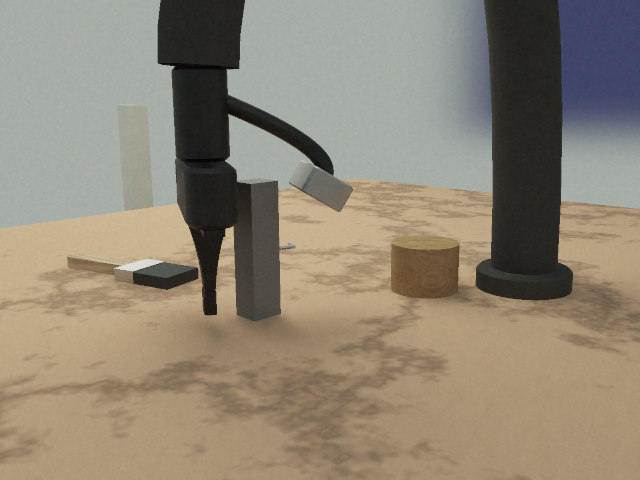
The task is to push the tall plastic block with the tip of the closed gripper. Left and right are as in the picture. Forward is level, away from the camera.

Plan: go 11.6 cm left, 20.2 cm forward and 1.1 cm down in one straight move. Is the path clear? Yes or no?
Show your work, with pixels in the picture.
Path of the gripper's tip: (209, 312) to (134, 265)
Height above the table: 1.0 cm to -0.1 cm
After 10.8 cm, a finger hits the paintbrush at (166, 277).
Answer: No
